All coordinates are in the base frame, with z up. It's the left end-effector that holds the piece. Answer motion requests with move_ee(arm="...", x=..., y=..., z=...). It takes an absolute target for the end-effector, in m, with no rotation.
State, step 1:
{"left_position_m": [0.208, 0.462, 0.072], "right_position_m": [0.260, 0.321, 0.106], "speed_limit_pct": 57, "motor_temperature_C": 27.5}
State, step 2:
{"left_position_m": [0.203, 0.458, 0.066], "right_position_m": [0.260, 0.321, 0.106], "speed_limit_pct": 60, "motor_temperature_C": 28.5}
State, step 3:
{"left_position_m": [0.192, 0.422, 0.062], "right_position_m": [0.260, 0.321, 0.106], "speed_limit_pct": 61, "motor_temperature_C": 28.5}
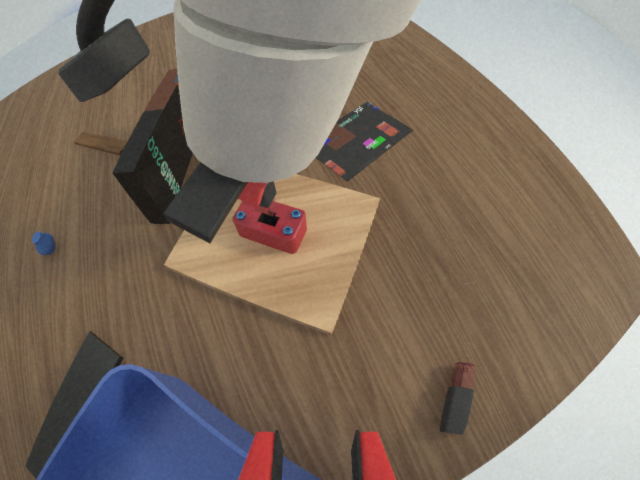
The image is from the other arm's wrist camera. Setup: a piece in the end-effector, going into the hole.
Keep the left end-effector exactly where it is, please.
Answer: move_ee(arm="left", x=0.192, y=0.422, z=0.062)

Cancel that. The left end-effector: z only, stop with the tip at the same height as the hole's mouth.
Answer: move_ee(arm="left", x=0.192, y=0.422, z=0.052)
